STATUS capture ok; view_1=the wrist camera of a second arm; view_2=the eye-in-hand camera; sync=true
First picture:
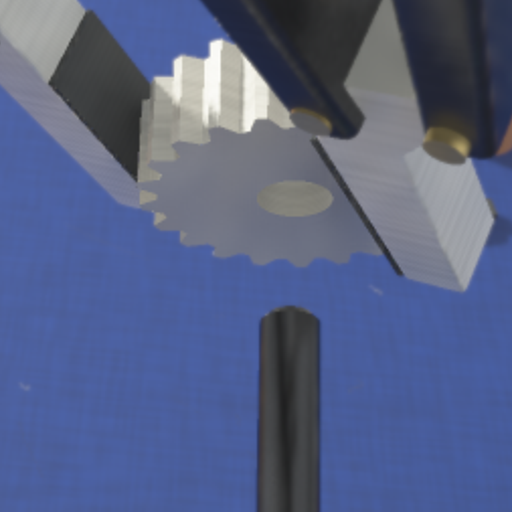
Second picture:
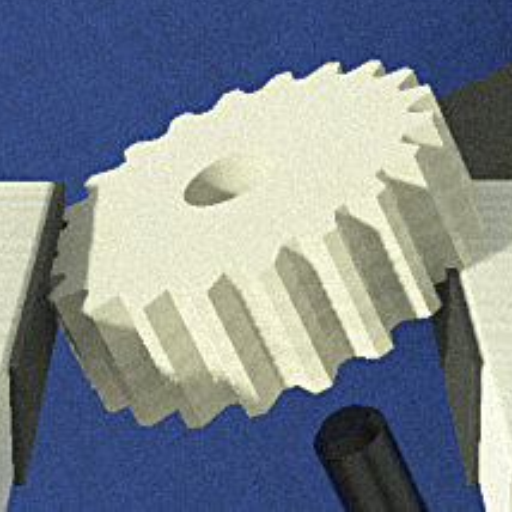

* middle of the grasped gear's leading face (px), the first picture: [294, 199]
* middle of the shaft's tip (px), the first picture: [290, 314]
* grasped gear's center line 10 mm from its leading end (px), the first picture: [294, 133]
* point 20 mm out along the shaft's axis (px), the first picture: [291, 177]
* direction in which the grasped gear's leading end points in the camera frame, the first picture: [-0.01, 0.90, -0.44]
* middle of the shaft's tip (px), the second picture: [344, 422]
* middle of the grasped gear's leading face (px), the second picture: [283, 283]
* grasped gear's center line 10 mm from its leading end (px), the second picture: [241, 197]
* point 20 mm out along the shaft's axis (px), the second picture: [263, 255]
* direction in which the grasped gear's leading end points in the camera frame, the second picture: [0.41, 0.88, 0.23]
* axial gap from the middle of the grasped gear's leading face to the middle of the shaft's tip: 16.5 mm
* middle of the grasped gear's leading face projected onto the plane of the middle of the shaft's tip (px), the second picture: [349, 421]
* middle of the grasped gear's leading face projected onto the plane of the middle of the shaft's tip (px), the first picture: [293, 313]
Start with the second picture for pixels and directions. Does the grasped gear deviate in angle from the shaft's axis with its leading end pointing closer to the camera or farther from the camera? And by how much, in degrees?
0 deg
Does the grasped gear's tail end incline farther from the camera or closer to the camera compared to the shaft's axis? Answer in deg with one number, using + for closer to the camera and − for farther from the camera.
0
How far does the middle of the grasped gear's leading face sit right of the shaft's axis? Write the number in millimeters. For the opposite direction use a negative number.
+0.5
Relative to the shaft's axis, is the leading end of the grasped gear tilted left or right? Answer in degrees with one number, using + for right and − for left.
0
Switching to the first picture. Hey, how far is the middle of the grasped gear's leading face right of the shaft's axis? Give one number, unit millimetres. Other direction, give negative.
+0.5
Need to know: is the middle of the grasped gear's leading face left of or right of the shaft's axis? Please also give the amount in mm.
right, 0.5 mm
